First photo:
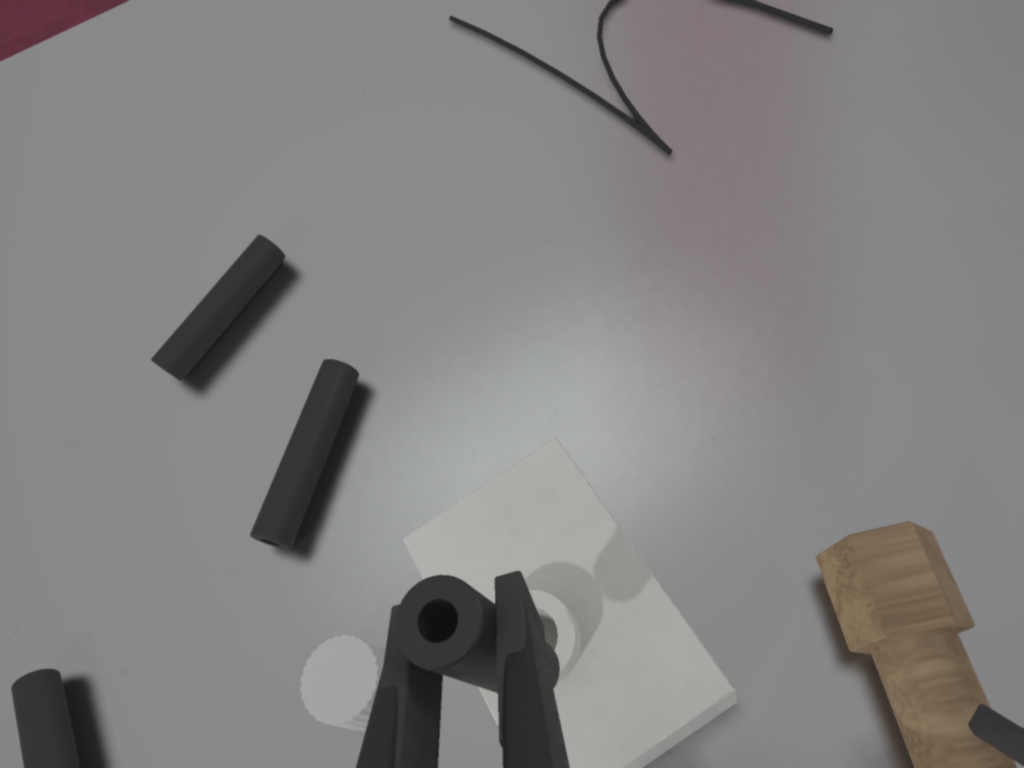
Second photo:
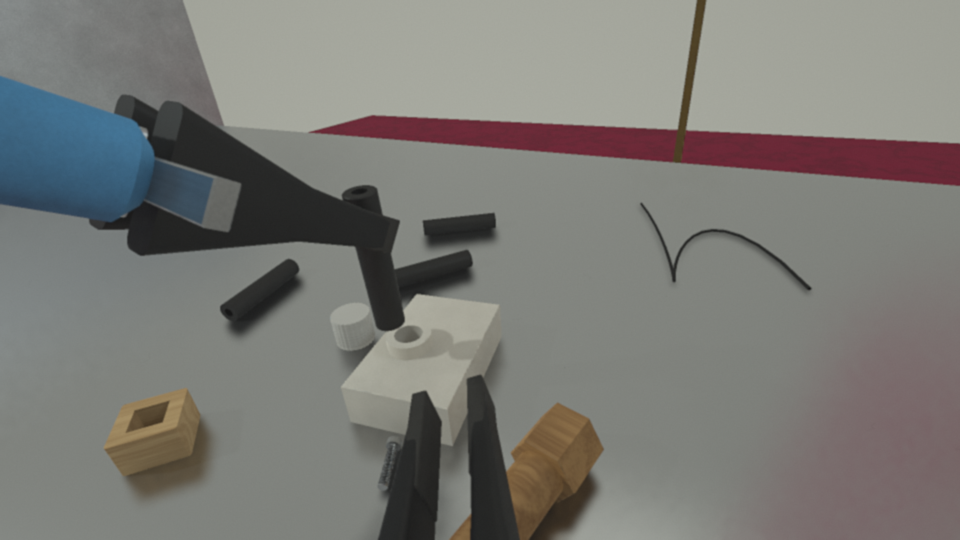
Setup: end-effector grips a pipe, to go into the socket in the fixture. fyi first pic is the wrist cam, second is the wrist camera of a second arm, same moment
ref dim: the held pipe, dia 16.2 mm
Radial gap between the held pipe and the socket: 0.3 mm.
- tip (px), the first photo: (529, 668)
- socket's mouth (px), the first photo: (529, 636)
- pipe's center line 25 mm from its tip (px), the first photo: (506, 657)
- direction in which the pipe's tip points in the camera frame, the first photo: [0.23, 0.43, 0.87]
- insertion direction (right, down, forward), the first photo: [0.27, 0.47, 0.84]
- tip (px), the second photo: (390, 321)
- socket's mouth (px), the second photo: (408, 333)
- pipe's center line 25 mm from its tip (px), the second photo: (381, 283)
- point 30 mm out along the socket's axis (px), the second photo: (400, 290)
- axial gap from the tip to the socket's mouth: 17 mm
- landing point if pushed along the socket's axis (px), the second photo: (395, 346)
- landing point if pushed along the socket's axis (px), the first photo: (544, 678)
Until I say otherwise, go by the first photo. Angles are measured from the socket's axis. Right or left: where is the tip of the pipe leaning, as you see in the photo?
left
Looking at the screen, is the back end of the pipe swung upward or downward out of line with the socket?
downward
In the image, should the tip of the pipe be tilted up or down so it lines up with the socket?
down
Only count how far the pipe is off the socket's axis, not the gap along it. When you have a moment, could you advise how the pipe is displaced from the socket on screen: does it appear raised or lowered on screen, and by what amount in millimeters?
Lowered, 12 mm
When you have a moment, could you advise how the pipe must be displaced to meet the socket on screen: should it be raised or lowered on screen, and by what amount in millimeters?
Raised, 12 mm
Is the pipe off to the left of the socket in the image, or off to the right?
It's off to the right.
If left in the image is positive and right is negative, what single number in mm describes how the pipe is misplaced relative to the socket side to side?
-4 mm
